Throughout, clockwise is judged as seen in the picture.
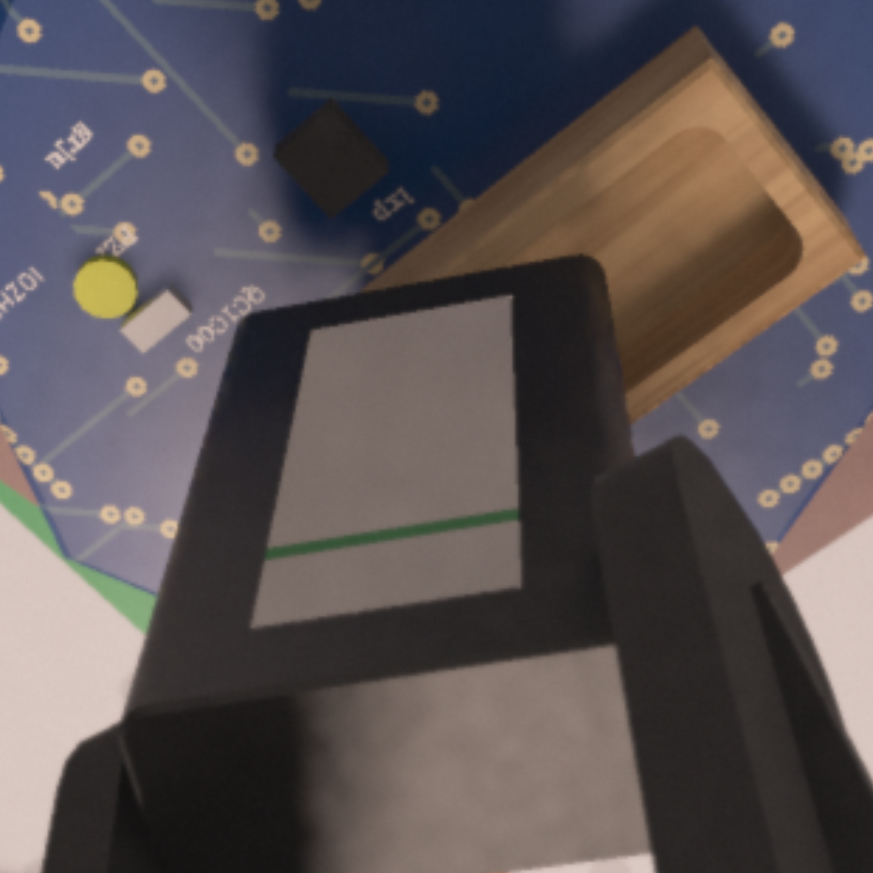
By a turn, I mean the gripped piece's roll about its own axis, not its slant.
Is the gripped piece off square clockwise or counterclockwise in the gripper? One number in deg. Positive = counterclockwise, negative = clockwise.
-21.0
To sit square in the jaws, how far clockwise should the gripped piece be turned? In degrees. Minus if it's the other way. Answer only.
-21.0
